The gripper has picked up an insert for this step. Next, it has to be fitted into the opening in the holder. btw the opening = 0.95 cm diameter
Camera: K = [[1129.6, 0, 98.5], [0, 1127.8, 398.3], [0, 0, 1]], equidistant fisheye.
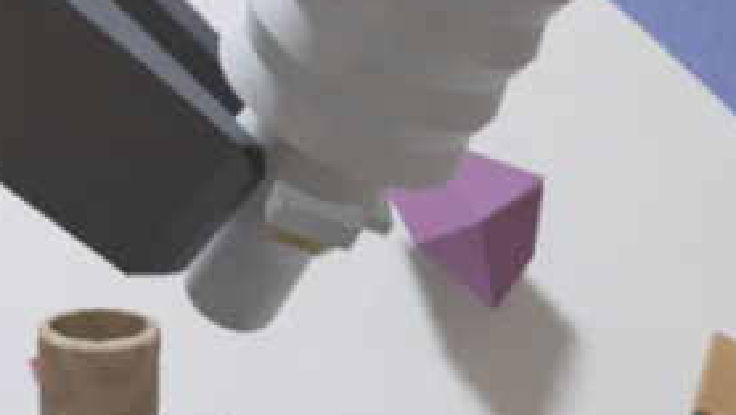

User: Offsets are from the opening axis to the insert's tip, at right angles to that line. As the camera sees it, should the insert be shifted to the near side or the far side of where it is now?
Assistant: the far side
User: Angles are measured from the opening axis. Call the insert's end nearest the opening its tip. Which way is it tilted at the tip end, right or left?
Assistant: left
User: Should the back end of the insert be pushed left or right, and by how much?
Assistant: Left, 19°
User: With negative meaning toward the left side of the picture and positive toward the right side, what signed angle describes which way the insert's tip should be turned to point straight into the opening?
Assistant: +19°
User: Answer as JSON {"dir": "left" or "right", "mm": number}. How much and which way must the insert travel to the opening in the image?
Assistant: {"dir": "left", "mm": 12.1}
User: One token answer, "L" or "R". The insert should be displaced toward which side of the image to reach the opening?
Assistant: L
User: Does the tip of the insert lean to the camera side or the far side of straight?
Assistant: It leans to the far side, by 28°.
